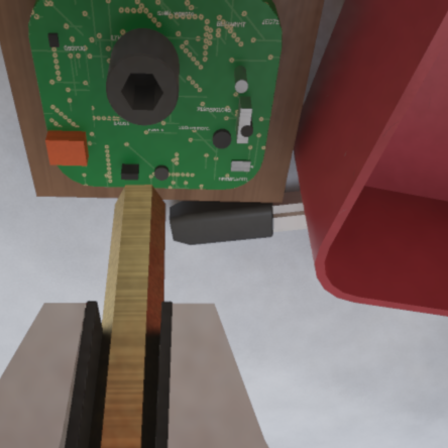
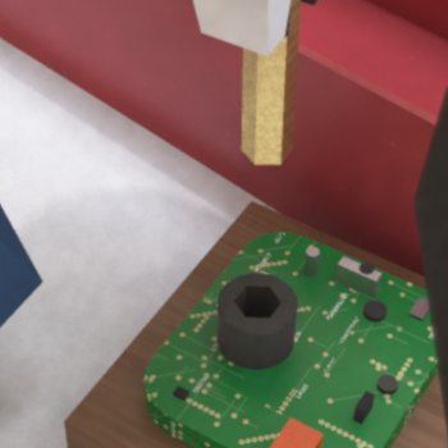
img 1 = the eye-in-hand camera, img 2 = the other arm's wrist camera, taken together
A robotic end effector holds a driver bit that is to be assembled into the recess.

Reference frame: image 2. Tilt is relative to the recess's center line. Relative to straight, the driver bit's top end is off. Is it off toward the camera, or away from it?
away

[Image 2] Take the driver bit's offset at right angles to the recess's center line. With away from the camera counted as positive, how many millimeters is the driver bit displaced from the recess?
2.3 mm

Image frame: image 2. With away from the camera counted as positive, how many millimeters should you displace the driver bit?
-2.3 mm

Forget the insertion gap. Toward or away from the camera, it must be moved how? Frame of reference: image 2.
Toward the camera
